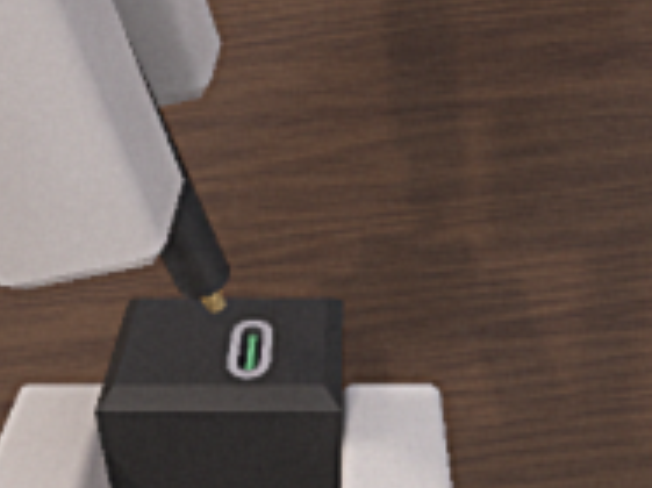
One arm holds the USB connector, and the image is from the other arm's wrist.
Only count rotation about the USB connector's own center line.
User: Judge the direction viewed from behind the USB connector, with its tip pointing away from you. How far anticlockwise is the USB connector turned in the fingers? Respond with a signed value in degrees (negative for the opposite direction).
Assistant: 26

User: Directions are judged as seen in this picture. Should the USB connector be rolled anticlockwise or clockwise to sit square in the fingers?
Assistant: Clockwise
